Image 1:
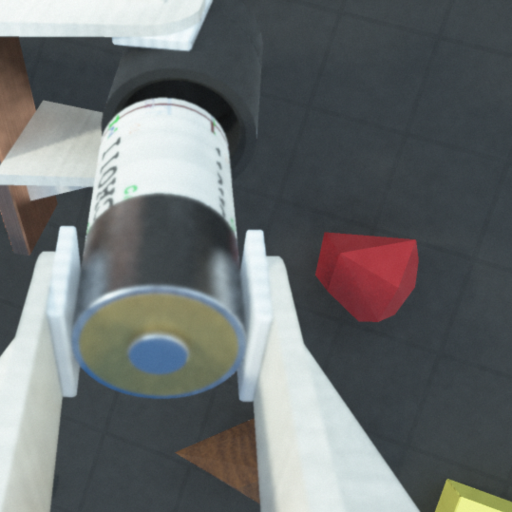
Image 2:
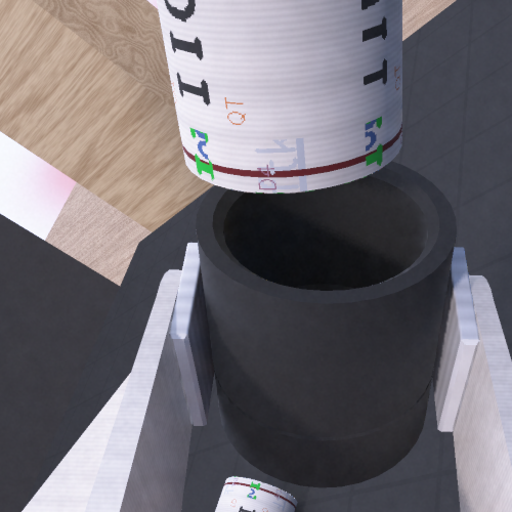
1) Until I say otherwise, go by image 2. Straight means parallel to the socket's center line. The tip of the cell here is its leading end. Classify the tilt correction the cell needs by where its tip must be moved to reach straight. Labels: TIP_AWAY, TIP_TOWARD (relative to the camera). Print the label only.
TIP_AWAY
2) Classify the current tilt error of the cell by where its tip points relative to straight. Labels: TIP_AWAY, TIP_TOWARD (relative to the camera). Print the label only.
TIP_TOWARD
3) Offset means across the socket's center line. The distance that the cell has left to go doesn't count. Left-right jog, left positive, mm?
-4.1 mm
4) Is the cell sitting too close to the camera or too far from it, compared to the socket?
Too close
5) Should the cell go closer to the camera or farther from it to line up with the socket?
Farther
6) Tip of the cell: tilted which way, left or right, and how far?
4° to the right
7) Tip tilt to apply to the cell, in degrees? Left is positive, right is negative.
+4°
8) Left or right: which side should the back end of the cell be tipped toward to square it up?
Right
